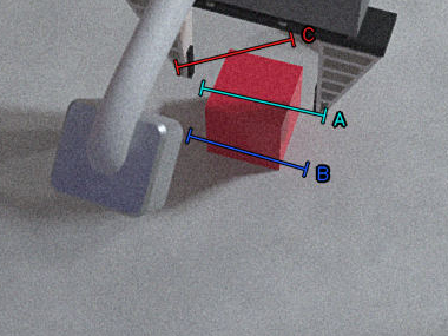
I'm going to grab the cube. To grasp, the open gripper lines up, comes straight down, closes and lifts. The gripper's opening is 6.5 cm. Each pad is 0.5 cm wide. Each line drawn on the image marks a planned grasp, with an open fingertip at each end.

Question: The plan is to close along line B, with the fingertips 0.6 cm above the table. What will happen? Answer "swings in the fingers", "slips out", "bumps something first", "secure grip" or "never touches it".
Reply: secure grip
